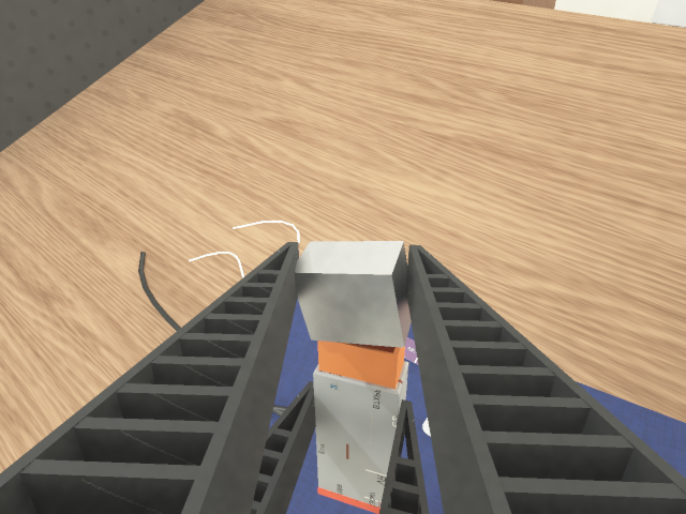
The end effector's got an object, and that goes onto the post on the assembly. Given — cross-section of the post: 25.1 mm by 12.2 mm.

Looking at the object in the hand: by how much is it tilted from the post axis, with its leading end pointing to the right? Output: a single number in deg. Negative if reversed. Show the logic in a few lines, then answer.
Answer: Leading end at [363, 325]
20 mm back along its center line: [350, 273]
If it were straight, that would be at [364, 269]
The difference has a component of 13.5 px to the left
At about 3.53 px/mm, that's 13.5 / 3.53 = 3.8 mm
Its back end leans asin(3.8 / 20) = 11° that way, so its leading end points to the right
So: 11

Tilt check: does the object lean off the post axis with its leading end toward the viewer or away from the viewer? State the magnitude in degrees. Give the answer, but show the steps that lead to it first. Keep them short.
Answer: If it were straight, the object would be seen about 53° from end-on
It's seen about 49° from end-on
Its back end leans 53 - 49 = 4° toward the viewer, so its leading end points away from the viewer
So: Away, 4°

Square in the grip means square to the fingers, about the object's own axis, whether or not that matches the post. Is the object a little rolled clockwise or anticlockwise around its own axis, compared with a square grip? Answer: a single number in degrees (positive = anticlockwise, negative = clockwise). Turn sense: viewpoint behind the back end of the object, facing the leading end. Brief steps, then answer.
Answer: Across its leading end, its midline runs from [320, 322] to [409, 328]
Square in the fingers, that would run from [317, 331] to [410, 319]
So it's rolled about 16° clockwise
So: -16

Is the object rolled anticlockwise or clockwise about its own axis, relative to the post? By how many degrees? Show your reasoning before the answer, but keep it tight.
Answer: Across its leading end, its midline runs from [320, 322] to [409, 328]
Matched to the post, that would run from [320, 322] to [409, 329]
So it's rolled about 1° anticlockwise
So: Anticlockwise, 1°
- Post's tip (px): [362, 334]
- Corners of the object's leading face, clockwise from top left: [328, 306], [414, 311], [404, 348], [311, 340]
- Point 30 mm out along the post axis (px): [364, 248]
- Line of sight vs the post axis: 51°
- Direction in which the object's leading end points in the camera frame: [0.20, 0.83, 0.51]
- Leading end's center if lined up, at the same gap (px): [362, 325]
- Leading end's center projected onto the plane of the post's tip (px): [363, 334]
